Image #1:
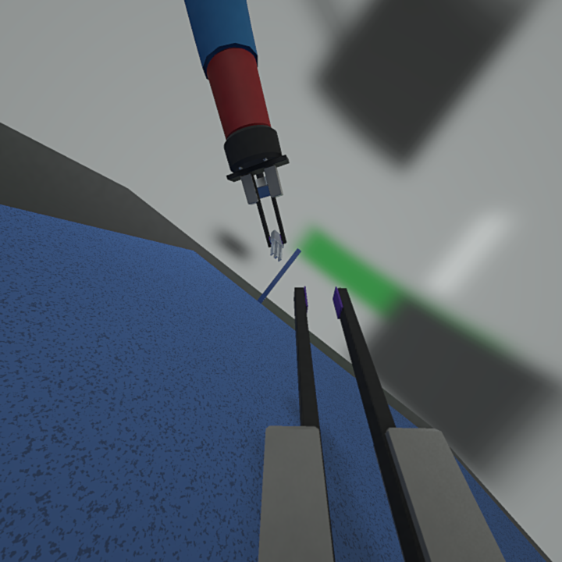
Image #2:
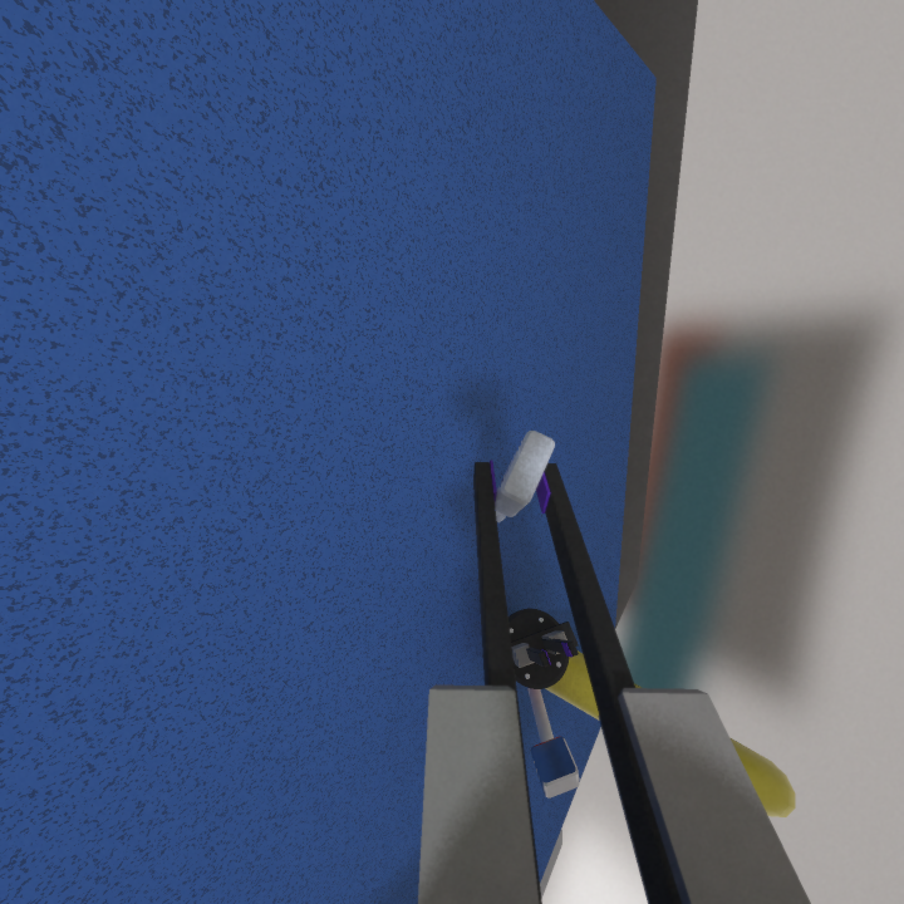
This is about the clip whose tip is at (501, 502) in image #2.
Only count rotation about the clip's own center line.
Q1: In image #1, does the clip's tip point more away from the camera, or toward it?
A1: Toward
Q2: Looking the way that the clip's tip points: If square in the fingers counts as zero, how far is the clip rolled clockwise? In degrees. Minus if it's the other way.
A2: 26.8
